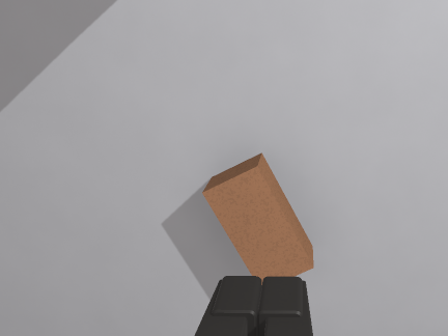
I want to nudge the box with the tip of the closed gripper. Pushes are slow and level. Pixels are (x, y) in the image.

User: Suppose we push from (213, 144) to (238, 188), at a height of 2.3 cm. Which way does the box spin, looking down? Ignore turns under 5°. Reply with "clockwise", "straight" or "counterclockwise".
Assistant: straight
